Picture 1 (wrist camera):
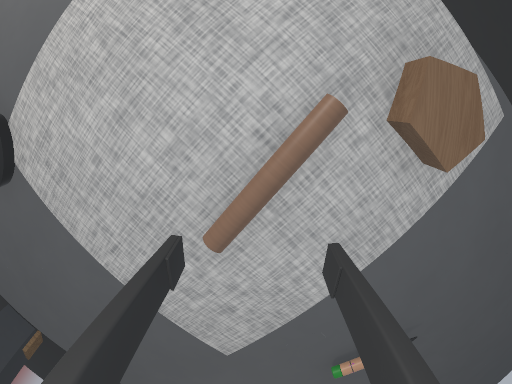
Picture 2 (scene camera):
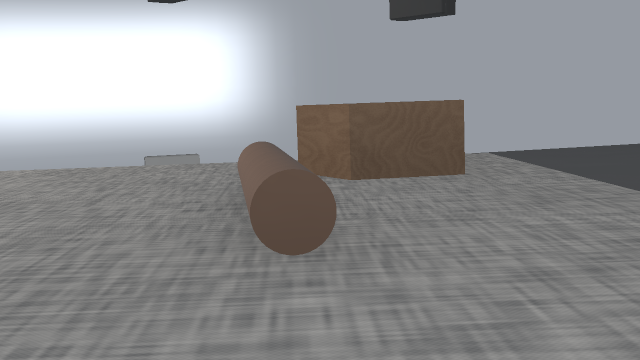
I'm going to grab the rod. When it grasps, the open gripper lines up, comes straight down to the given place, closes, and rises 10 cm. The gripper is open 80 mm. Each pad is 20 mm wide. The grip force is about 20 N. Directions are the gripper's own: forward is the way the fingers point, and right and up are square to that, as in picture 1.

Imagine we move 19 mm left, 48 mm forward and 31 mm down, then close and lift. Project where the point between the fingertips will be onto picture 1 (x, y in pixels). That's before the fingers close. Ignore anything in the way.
(230, 255)

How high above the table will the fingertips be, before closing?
11 mm

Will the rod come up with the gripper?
No.
